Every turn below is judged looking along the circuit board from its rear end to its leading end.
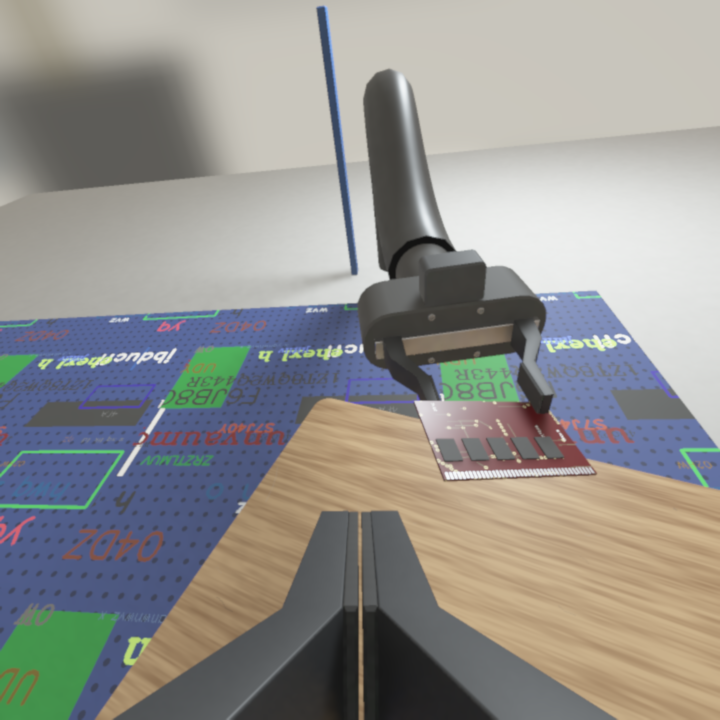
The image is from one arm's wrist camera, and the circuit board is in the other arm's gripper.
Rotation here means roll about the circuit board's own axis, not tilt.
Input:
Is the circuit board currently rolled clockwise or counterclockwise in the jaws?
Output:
Counterclockwise
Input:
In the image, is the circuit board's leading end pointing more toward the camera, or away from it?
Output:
Toward
